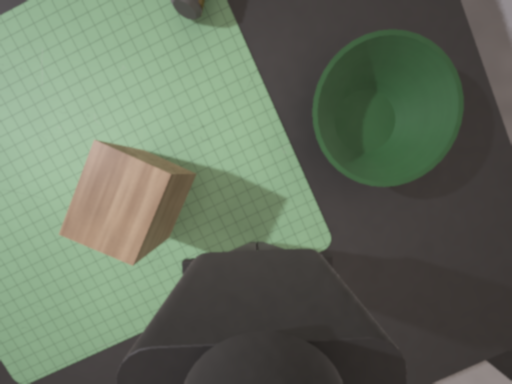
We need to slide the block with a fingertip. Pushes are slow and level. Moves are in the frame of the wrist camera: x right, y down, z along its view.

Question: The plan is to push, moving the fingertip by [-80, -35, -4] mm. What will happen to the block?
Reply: It slides along with almost no turn.

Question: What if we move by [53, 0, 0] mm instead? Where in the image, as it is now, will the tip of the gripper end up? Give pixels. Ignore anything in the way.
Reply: [318, 243]

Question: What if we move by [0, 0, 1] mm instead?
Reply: [256, 243]
